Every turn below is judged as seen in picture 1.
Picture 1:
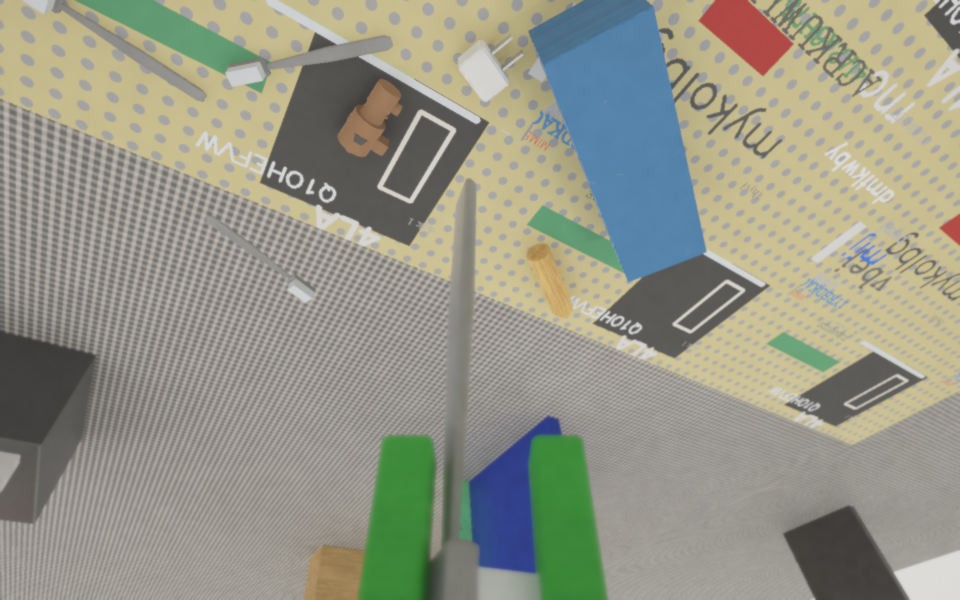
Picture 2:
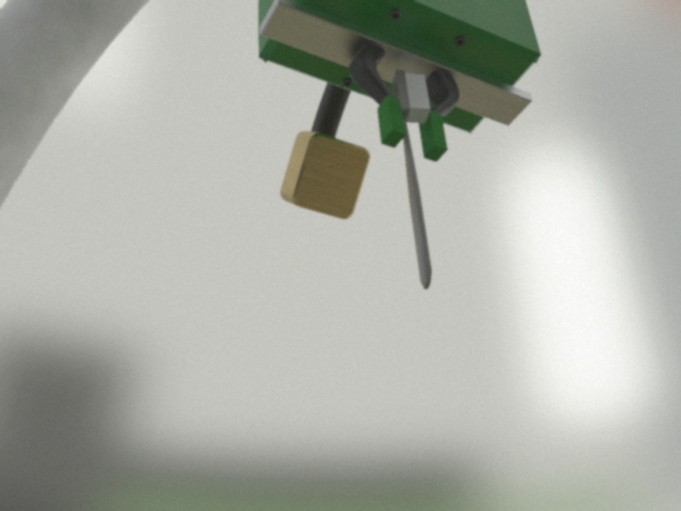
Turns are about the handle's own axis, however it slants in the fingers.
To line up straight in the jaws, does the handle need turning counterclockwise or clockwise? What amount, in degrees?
counterclockwise, 19.8 degrees
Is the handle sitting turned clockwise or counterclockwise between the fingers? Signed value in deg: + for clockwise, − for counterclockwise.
19.8
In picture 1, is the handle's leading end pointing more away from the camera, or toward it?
away
